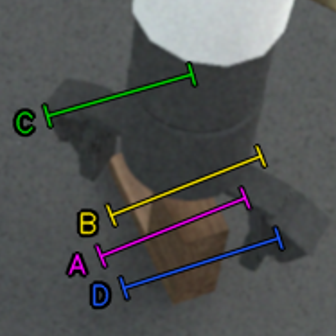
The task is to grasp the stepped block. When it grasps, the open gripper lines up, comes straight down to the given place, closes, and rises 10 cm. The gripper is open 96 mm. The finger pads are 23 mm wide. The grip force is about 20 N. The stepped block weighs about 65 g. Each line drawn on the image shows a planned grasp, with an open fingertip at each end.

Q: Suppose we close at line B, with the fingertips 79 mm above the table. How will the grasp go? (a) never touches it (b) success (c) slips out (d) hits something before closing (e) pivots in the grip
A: a
